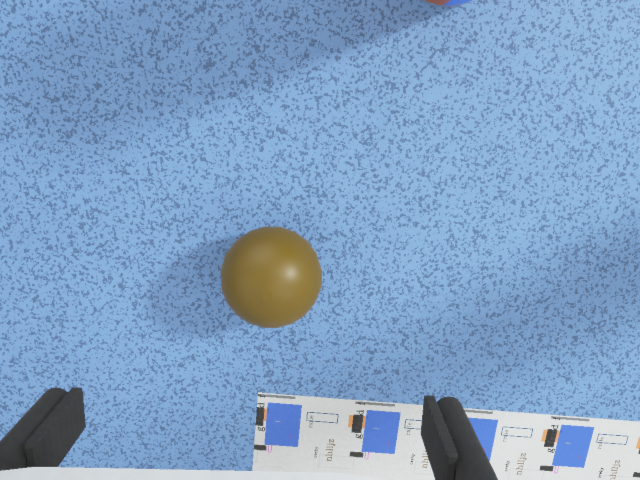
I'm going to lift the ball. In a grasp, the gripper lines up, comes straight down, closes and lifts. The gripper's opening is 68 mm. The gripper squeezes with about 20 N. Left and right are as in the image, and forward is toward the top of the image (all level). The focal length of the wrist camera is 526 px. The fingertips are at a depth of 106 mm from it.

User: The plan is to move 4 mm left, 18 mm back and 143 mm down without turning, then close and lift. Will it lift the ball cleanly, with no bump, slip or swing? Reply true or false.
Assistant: true

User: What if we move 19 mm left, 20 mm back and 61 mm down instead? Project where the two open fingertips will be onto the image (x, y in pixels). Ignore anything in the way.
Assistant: (112, 357) and (324, 362)

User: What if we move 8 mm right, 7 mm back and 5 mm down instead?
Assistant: (135, 422) and (451, 429)

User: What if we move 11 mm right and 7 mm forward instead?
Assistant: (139, 372) and (480, 380)

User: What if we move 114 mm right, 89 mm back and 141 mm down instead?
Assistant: (448, 403) and (581, 406)

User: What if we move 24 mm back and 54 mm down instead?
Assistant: (166, 377) and (383, 382)
